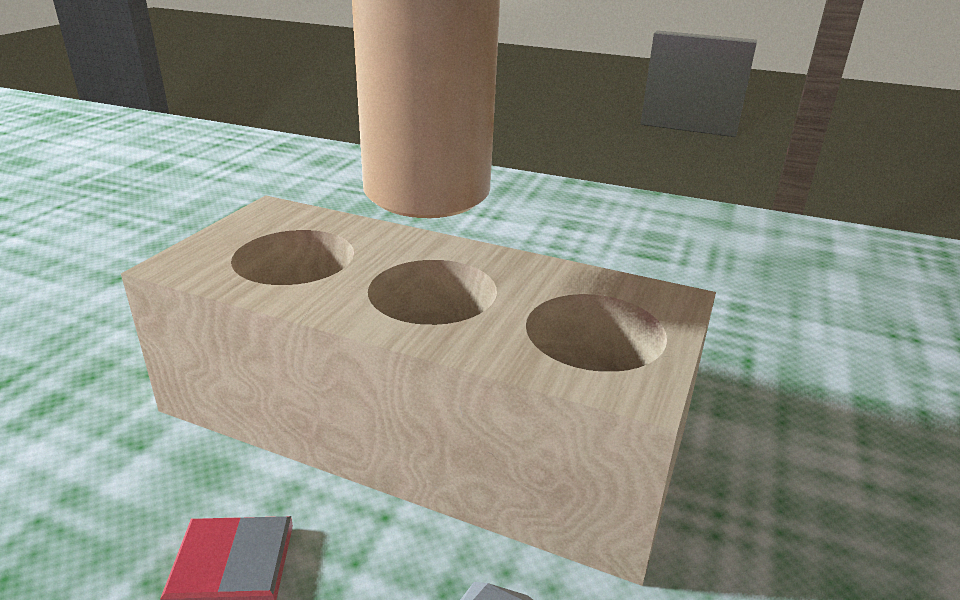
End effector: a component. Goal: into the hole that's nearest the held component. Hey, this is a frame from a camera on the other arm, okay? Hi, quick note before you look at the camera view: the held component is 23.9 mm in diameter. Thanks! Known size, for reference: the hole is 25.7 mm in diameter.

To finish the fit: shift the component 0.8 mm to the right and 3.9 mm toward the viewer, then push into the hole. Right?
No. Swing the component's top 3.3° away from the viewer, pivoting on its leading end. Then make that move, and guide it straight in.
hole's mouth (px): (432, 289)
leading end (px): (427, 192)
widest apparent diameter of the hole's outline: 129 px
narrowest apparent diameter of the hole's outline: 65 px
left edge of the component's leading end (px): (371, 191)
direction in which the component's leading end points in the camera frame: [-0.04, 0.83, 0.56]
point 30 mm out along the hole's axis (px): (431, 143)
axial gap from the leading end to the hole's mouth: 19.2 mm
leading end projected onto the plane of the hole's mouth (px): (428, 280)
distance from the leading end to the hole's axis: 4.0 mm
